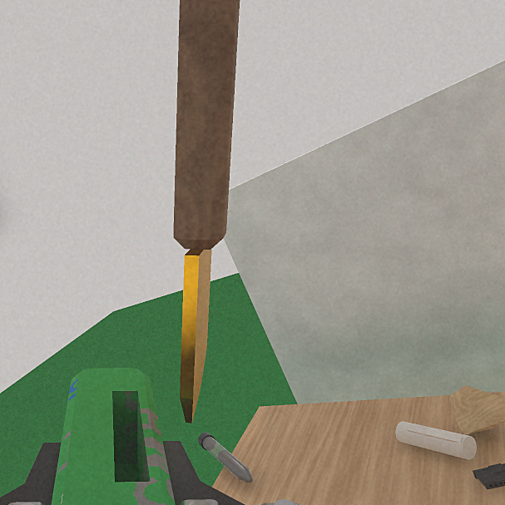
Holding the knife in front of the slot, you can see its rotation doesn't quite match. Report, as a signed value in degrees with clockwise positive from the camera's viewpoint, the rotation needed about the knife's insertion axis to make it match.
-18 degrees
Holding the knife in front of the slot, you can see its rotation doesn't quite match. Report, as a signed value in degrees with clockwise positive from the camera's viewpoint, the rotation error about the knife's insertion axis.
+18 degrees
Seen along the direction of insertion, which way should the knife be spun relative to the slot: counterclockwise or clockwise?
It should be spun counterclockwise.
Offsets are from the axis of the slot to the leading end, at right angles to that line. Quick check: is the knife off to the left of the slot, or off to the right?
It's off to the right.
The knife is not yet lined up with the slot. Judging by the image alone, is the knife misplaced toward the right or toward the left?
Toward the right
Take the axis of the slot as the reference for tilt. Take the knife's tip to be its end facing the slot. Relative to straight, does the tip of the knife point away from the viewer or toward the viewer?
toward
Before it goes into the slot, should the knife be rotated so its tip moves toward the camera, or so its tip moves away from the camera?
It should be rotated so its tip moves away from the camera.
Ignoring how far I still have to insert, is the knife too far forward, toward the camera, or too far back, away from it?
It's too far back.
